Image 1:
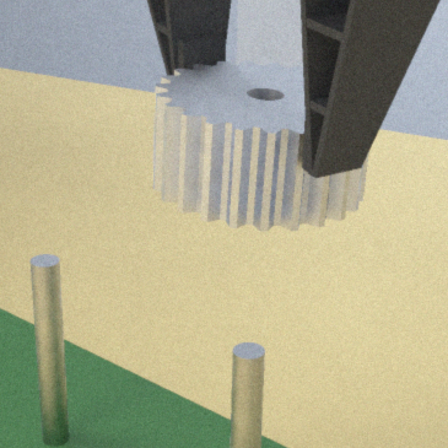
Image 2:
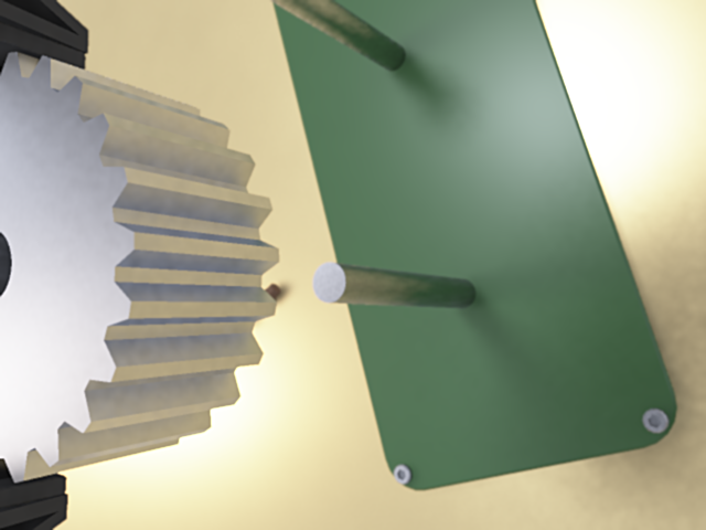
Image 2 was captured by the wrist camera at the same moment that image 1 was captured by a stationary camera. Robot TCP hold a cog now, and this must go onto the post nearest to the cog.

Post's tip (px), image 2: (328, 282)
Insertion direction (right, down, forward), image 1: [-0.06, 0.88, 0.46]
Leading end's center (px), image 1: (258, 185)
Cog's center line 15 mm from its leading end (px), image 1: (263, 123)

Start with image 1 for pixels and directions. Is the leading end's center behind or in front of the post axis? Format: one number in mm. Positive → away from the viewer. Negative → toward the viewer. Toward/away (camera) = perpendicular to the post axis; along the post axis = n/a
-0.5

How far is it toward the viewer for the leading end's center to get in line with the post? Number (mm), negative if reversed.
-0.5
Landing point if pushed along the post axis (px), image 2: (330, 287)
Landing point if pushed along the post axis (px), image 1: (252, 351)

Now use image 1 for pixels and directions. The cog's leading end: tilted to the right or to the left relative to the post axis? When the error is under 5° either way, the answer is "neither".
neither

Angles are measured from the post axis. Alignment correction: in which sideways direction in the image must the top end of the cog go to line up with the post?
Left
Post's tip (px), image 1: (248, 350)
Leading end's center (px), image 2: (144, 273)
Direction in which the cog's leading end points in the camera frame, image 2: [0.53, 0.04, 0.85]
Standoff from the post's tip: 44.2 mm
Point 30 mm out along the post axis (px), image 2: (216, 273)
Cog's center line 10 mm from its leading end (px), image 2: (82, 270)
